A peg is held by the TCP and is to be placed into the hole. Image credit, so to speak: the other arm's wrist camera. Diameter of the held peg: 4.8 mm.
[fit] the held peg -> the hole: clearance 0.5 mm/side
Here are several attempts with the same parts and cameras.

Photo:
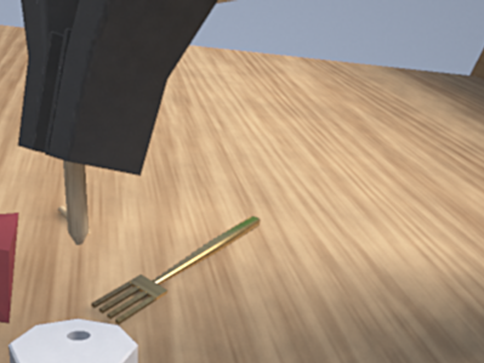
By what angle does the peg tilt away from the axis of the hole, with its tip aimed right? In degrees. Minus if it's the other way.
+2
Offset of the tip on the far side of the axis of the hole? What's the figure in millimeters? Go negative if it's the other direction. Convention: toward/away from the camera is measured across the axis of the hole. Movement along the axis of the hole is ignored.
+2
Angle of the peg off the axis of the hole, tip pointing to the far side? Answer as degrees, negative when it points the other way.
-3
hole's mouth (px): (78, 335)
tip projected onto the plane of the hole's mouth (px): (81, 332)

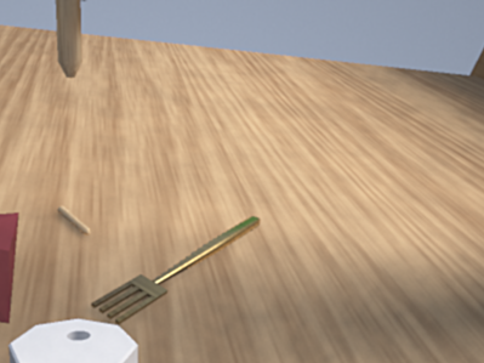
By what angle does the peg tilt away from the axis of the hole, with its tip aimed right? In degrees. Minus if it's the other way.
0
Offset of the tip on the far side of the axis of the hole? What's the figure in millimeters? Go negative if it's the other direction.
0
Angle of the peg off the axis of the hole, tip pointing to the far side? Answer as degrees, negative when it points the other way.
0
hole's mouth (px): (78, 335)
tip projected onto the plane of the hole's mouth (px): (78, 335)

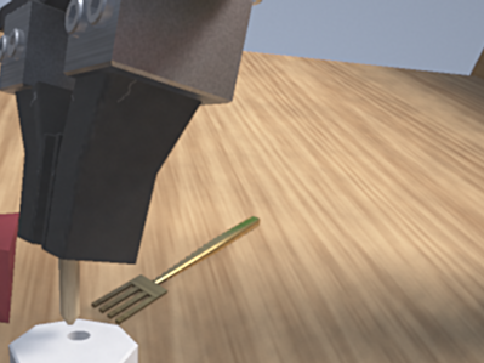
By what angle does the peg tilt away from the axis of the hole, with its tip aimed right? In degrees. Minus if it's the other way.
-1
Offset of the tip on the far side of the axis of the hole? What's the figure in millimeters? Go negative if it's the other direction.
+1
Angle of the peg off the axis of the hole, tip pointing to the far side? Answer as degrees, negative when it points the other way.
+2
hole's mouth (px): (78, 335)
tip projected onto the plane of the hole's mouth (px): (70, 334)

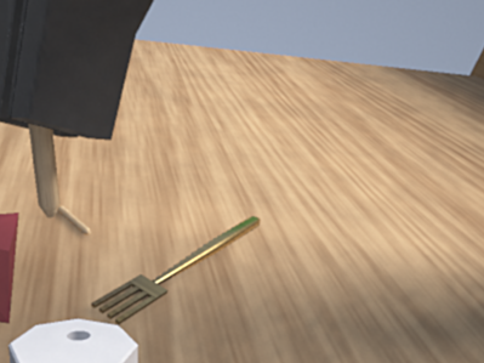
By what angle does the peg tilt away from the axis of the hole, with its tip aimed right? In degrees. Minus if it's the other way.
+4
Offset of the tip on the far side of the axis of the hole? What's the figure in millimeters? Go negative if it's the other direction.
+1
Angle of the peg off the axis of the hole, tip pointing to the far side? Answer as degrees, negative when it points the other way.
+2
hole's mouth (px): (78, 335)
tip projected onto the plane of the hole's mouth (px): (56, 335)

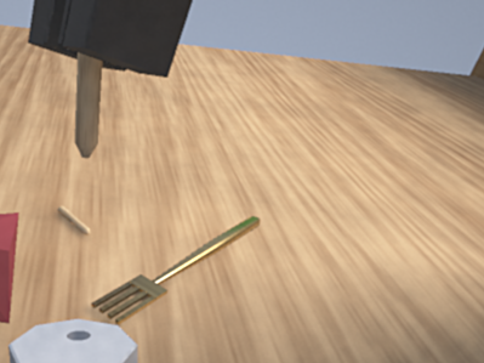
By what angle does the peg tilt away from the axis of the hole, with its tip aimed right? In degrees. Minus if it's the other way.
-4
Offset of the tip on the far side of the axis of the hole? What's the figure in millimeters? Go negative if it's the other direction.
-2
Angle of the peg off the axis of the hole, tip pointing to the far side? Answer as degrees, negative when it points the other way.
+7
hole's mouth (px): (78, 335)
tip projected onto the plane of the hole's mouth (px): (89, 338)

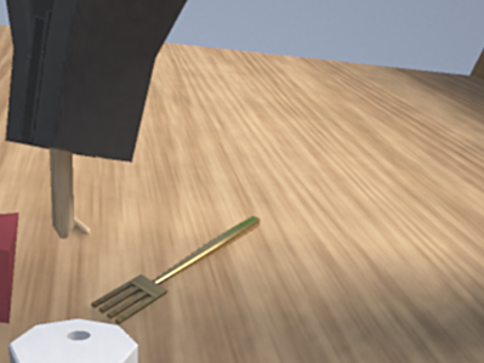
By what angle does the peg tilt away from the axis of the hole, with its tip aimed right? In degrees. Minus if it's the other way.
-1
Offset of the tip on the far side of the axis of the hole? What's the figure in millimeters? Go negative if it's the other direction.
-1
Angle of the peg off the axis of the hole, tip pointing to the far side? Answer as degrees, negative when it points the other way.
0
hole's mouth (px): (78, 335)
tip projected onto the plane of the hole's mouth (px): (67, 337)

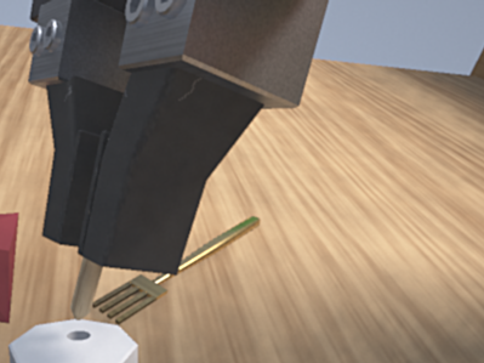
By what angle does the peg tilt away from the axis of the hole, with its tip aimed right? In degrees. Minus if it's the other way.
-14
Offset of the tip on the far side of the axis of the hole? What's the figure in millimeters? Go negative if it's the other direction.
0
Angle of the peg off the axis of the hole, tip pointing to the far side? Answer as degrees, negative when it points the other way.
+14
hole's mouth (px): (78, 335)
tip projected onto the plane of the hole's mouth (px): (78, 335)

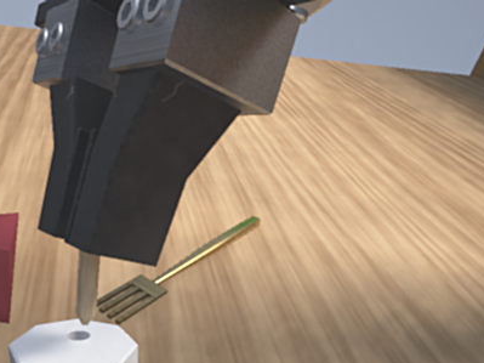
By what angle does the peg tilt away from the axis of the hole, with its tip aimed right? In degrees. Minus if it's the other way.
-5
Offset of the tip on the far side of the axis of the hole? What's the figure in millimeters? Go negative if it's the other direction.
-2
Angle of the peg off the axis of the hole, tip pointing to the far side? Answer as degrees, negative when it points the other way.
-2
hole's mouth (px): (78, 335)
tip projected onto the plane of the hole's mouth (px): (85, 338)
